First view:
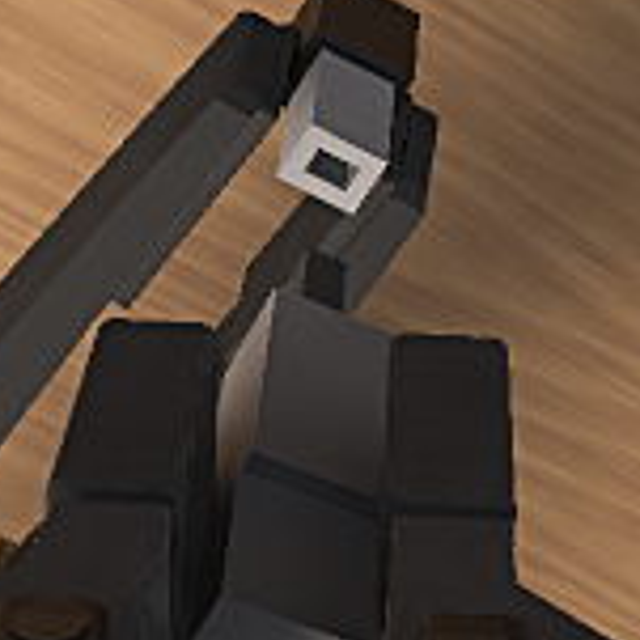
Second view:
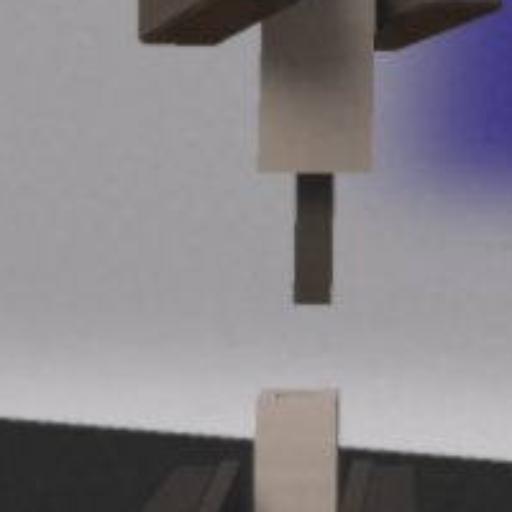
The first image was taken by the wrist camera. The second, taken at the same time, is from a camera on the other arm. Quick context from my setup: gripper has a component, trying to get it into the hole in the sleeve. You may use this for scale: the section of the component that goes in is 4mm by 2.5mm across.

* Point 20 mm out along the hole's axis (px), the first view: (316, 291)
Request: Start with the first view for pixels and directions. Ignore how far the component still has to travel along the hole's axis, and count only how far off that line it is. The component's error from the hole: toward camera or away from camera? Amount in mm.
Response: Away from camera, 4.0 mm.
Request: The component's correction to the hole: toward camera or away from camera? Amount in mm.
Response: Toward camera, 4.0 mm.
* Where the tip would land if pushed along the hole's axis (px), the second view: (311, 401)
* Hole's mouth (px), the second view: (298, 395)
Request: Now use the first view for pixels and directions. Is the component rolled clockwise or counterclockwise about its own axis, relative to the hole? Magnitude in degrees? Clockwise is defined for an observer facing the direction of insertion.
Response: Can't tell exactly from this view: probably between 20° clockwise and 9° counterclockwise. A closer look or another angle would help.
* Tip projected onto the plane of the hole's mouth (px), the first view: (329, 204)
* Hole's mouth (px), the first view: (332, 169)
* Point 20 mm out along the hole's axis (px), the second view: (300, 204)
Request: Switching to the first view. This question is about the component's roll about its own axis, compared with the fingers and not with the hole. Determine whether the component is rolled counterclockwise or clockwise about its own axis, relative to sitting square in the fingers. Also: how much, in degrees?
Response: Unclear from this view: somewhere between 35° clockwise and 7° clockwise. A closer look or another angle would help.
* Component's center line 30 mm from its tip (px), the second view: (318, 18)
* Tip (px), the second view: (312, 303)
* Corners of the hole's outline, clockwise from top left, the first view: (319, 147), (361, 168), (345, 192), (303, 171)
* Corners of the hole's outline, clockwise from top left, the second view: (278, 392), (320, 391), (318, 397), (275, 398)
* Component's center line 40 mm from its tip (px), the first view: (288, 567)
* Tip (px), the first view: (321, 264)
